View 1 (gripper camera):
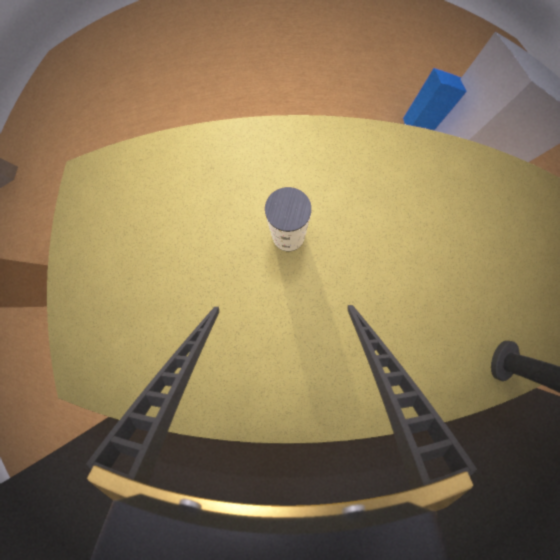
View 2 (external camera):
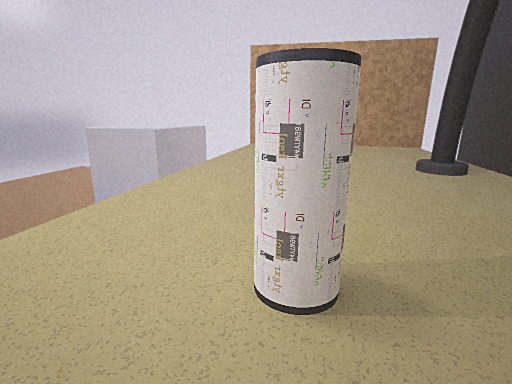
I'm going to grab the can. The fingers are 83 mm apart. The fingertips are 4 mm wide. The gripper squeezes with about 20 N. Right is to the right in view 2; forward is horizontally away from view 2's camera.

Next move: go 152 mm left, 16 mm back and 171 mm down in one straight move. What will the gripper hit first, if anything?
The can
